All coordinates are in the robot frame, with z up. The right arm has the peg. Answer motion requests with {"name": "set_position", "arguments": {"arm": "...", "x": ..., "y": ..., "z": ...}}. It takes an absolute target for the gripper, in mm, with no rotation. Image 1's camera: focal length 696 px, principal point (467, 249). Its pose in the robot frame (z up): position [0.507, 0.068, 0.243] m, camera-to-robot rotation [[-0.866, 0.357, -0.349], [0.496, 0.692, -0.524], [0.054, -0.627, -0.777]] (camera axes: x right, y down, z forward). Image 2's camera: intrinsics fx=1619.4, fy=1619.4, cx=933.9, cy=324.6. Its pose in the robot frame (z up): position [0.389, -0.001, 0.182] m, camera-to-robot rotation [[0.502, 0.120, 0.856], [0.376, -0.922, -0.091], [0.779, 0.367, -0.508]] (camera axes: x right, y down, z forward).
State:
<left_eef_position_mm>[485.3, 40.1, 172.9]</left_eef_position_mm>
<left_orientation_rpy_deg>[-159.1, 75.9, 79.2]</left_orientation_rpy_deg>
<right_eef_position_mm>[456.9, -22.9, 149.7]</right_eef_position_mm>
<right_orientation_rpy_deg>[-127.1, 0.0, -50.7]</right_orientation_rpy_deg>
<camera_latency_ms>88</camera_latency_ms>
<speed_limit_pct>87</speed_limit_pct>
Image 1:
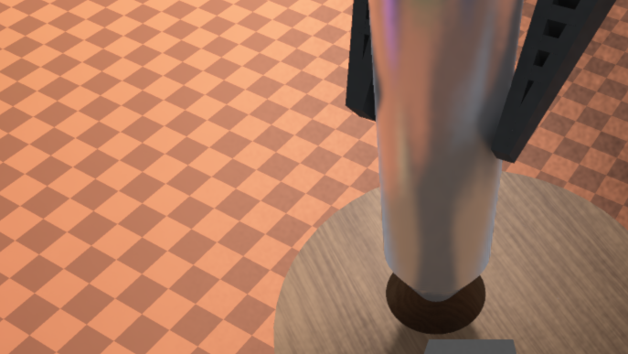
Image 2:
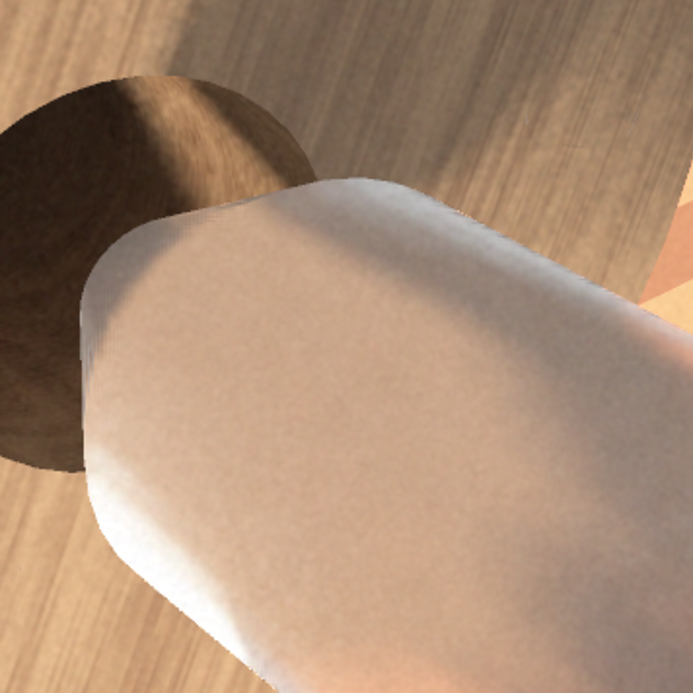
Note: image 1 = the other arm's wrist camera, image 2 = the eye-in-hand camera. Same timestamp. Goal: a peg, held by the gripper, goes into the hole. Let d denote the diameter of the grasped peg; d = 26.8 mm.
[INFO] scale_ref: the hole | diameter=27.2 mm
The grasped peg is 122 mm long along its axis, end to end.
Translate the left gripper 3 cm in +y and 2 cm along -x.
{"name": "set_position", "arguments": {"arm": "left", "x": 465.3, "y": 70.1, "z": 172.9}}
